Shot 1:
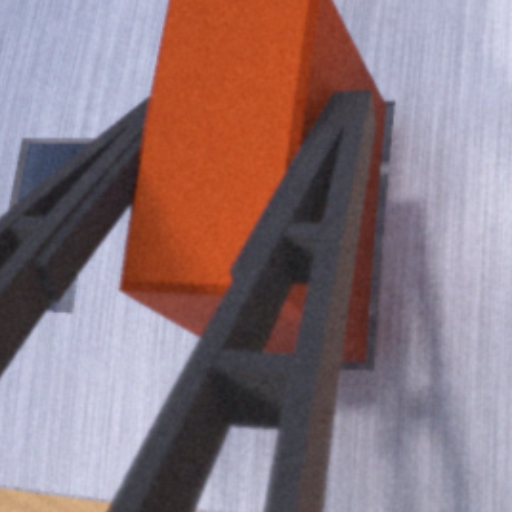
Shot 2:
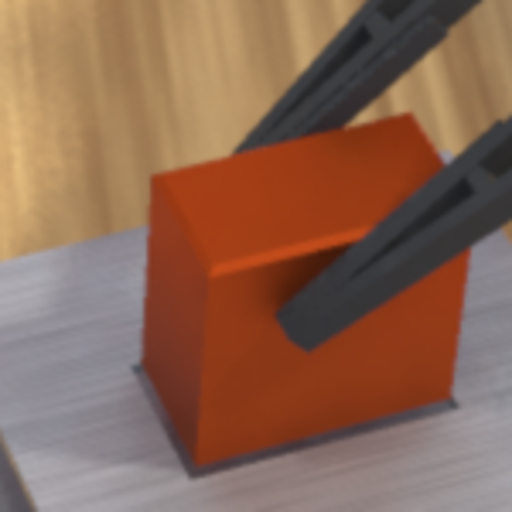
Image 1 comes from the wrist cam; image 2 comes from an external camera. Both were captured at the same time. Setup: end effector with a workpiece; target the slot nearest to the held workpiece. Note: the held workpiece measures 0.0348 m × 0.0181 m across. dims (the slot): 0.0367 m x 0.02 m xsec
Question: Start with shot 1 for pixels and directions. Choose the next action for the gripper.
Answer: It's lined up and straight, so push it straight in.
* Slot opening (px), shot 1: [311, 229]
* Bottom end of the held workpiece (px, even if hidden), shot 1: [310, 229]
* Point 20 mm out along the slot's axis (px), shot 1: [262, 177]
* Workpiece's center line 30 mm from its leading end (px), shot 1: [233, 145]
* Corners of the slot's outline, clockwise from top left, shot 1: [258, 101], [395, 101], [374, 370], [226, 363]
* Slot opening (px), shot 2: [293, 386]
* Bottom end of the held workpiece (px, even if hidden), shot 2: [294, 385]
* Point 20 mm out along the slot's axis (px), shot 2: [304, 276]
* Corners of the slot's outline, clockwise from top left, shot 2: [130, 365], [392, 297], [460, 408], [190, 480]
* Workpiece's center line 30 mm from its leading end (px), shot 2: [310, 217]
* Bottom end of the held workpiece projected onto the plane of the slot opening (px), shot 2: [294, 386]
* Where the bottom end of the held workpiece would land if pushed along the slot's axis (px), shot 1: [311, 230]
